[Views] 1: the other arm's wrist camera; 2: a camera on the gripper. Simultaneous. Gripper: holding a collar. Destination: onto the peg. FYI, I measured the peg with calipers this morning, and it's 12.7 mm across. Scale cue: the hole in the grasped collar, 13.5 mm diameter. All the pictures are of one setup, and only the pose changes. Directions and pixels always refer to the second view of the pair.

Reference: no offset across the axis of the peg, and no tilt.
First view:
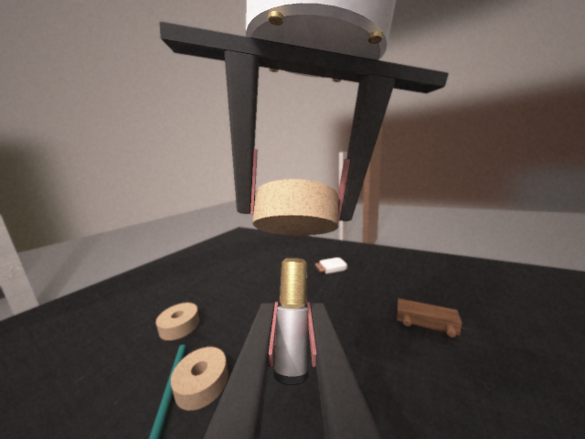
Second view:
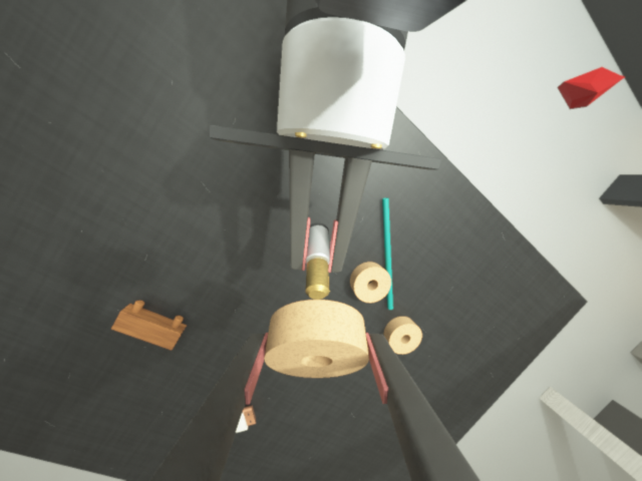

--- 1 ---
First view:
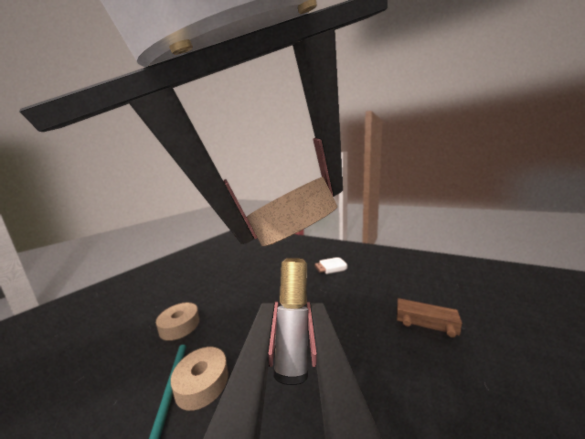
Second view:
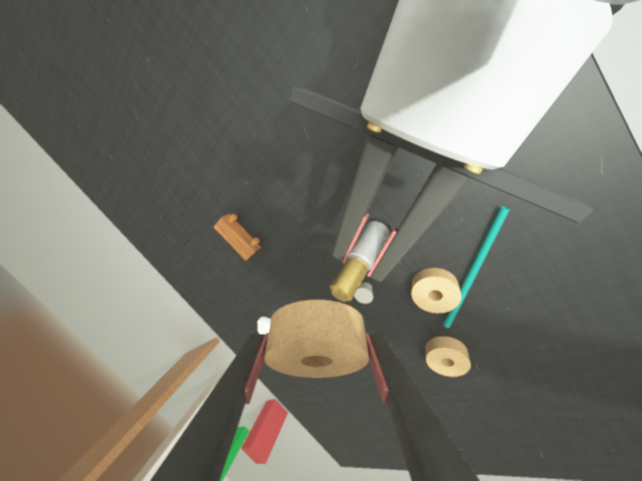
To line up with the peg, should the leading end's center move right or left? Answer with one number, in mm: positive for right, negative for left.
+2.0

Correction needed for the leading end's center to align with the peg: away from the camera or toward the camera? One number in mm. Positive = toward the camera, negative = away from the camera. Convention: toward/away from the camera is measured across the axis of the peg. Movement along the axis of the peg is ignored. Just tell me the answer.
+0.4

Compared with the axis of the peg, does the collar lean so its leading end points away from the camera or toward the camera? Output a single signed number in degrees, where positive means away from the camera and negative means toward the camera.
+20

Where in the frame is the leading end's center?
(317,324)

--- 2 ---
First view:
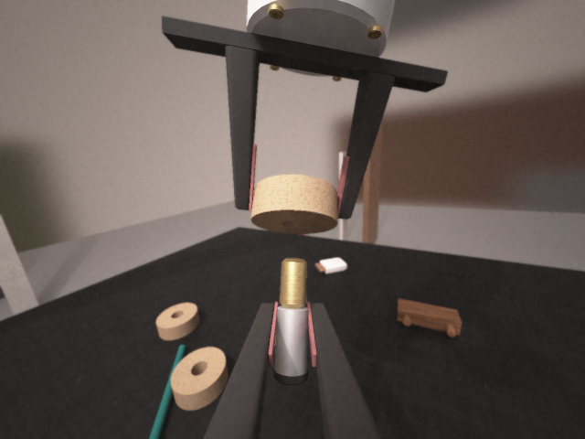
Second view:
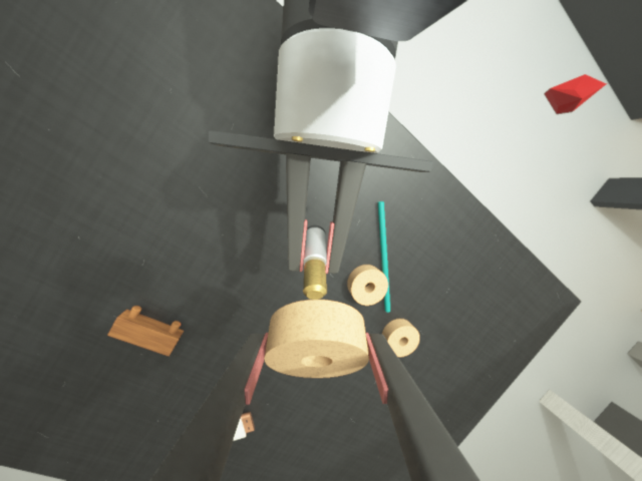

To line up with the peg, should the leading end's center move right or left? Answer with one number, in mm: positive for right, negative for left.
-1.0

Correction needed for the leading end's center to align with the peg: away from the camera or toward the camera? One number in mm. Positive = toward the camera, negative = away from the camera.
-1.4

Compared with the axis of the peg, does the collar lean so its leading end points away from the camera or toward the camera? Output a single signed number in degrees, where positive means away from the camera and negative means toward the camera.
-1

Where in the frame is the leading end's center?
(317,324)

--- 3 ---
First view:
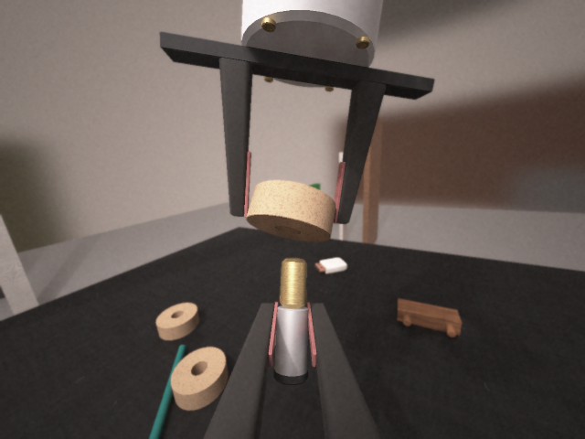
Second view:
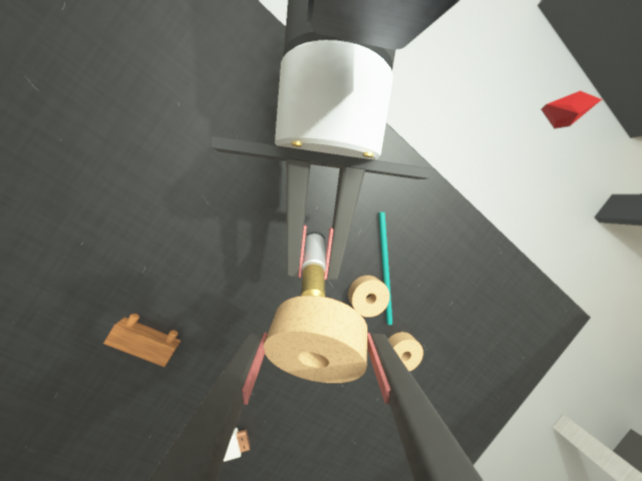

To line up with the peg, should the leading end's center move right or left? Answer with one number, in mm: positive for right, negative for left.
-3.9

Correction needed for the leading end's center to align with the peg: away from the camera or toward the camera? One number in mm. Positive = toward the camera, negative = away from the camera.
-0.3

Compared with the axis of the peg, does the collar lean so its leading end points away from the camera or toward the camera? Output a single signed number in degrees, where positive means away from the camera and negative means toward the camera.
0

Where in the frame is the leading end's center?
(320,325)
